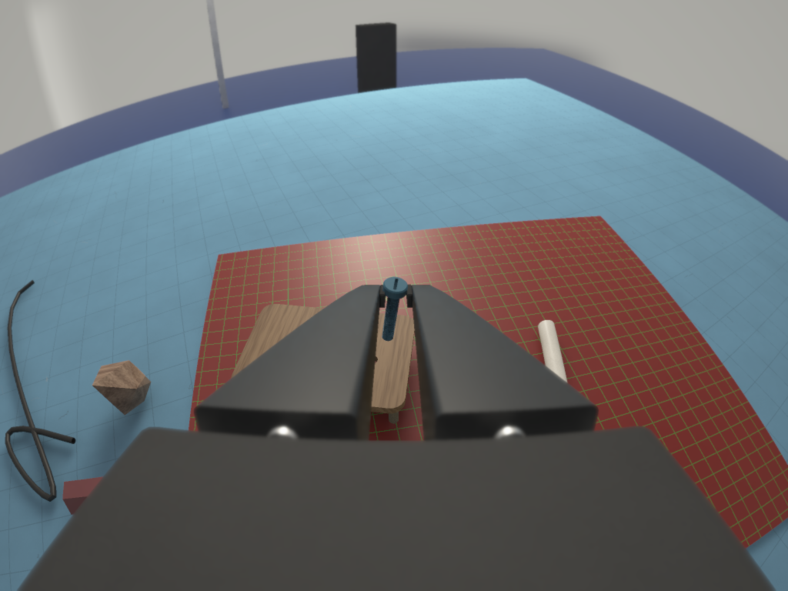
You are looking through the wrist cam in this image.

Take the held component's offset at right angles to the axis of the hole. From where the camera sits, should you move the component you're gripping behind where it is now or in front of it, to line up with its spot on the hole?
Behind

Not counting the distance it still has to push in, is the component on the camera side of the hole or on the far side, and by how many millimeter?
On the camera side, 18 mm.

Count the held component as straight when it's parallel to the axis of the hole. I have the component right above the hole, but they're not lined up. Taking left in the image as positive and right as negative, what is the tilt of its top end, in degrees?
-7°

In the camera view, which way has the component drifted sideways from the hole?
To the right

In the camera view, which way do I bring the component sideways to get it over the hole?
To the left

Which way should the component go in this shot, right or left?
It should go left.
